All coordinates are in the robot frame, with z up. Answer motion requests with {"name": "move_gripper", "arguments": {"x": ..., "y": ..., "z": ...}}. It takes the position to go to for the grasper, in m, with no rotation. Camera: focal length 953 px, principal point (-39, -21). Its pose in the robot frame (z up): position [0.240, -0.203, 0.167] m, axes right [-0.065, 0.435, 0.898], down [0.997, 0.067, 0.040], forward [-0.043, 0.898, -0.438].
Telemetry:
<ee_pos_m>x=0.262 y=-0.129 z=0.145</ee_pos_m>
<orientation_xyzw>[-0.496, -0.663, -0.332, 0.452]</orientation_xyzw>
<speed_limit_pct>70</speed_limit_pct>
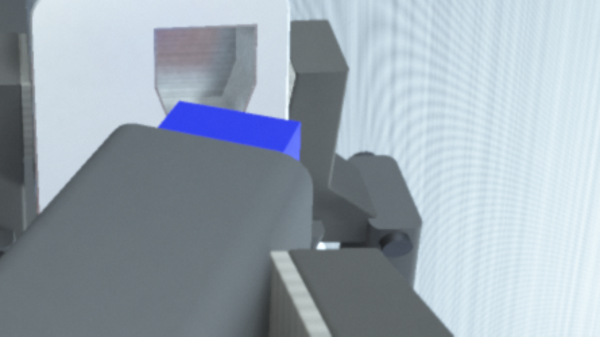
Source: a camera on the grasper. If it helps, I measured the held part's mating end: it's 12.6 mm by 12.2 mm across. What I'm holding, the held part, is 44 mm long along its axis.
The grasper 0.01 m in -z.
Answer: {"name": "move_gripper", "arguments": {"x": 0.262, "y": -0.129, "z": 0.135}}
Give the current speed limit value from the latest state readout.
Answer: 70%
